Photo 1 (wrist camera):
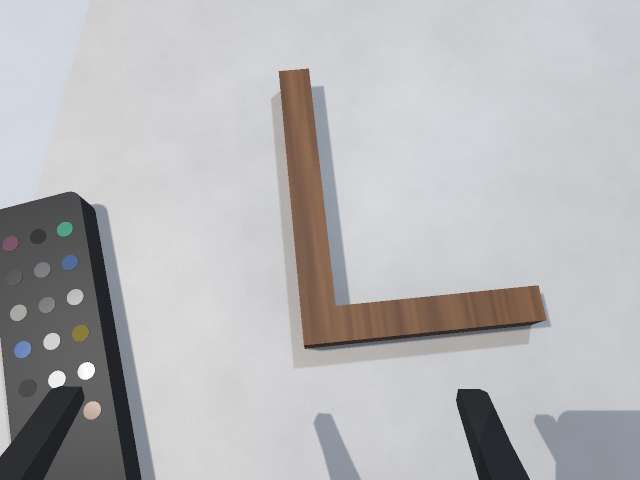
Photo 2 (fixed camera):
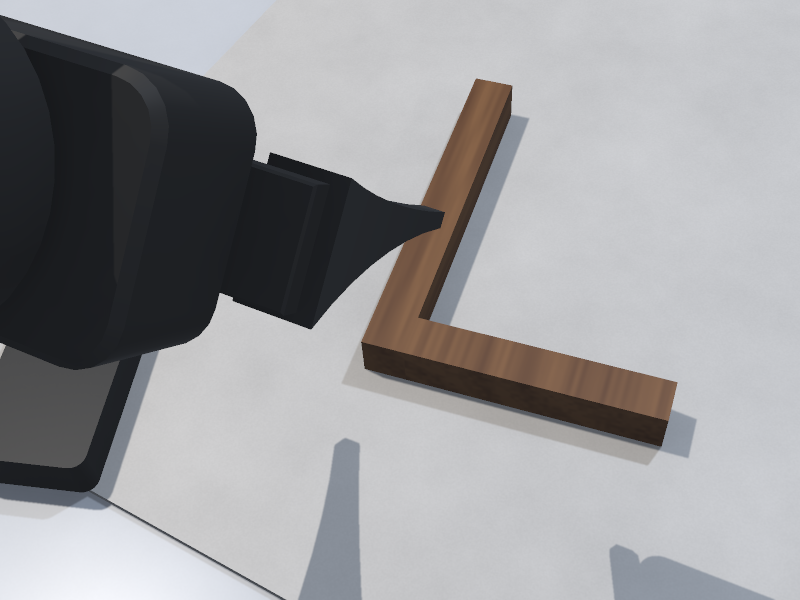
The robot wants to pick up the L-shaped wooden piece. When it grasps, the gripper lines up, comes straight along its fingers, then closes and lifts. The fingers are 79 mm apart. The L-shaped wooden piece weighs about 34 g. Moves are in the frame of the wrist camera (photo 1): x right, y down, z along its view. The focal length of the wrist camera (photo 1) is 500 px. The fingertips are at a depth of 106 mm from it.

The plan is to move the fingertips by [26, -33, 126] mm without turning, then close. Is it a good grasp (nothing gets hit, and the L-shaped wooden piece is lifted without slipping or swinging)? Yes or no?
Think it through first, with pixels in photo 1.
Open fingertips: [267, 238] and [437, 239]
Their height above the table: 9 mm
Way in: clear.
The fingers overlap it by 13 mm from their tips.
Width at the pads: 15 mm
Once gripped, the pads press on it about 5° from head-on.
Weight: about 34 g
Center of mass: [356, 244]
The pads can hold that.
Answer: Yes

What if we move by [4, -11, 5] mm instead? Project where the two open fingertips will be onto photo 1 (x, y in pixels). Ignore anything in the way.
[110, 336] and [468, 339]

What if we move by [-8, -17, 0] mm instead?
[43, 313] and [417, 315]

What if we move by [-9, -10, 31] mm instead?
[105, 321] and [394, 323]

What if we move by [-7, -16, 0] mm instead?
[52, 315] and [426, 318]

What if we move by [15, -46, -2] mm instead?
[153, 171] and [532, 173]

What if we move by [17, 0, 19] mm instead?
[189, 368] and [504, 370]
